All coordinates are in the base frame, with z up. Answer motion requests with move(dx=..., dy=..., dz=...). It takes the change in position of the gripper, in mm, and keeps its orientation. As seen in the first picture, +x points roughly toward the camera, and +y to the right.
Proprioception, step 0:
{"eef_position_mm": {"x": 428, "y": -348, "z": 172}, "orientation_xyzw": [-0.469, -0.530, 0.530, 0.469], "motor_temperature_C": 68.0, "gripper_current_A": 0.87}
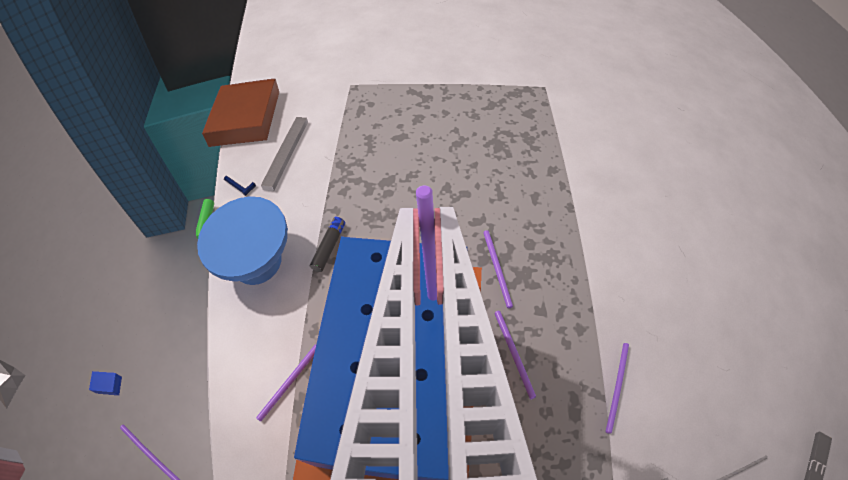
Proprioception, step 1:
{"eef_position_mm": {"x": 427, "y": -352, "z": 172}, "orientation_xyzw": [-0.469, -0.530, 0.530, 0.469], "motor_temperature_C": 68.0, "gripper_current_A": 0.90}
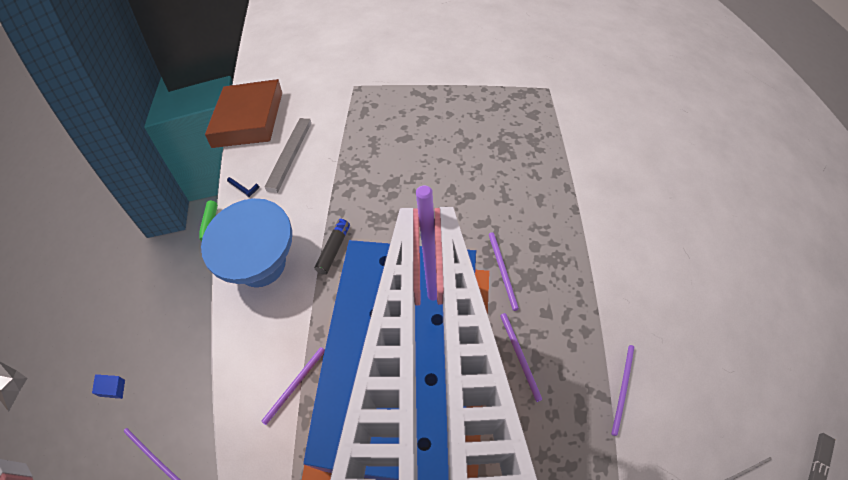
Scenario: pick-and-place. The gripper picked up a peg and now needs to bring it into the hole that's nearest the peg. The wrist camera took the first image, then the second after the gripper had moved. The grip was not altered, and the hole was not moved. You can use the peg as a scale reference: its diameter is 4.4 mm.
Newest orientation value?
[-0.469, -0.530, 0.530, 0.469]
